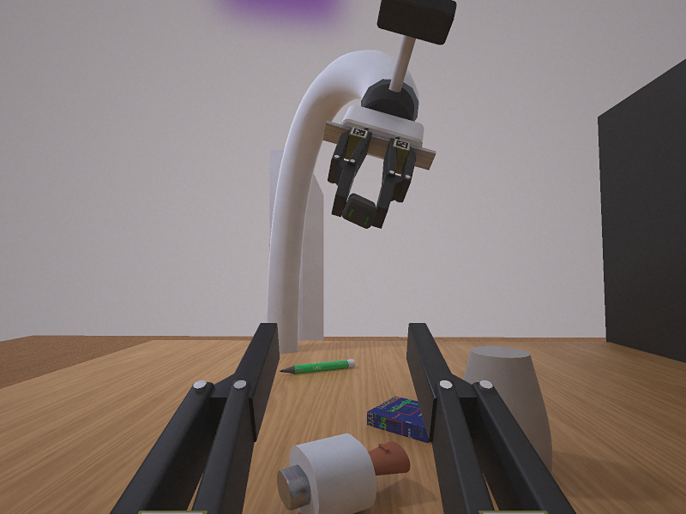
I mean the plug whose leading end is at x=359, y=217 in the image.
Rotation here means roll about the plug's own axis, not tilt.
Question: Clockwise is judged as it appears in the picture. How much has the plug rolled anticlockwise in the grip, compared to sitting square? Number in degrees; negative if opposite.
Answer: -9.1
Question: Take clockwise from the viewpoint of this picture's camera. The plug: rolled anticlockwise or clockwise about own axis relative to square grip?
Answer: Clockwise
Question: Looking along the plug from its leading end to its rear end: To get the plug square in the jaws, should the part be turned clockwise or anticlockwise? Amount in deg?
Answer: 9.1 degrees anticlockwise
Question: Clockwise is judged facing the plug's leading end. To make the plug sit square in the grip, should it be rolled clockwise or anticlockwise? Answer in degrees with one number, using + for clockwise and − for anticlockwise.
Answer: -9.1
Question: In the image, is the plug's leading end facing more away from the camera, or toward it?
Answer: Toward
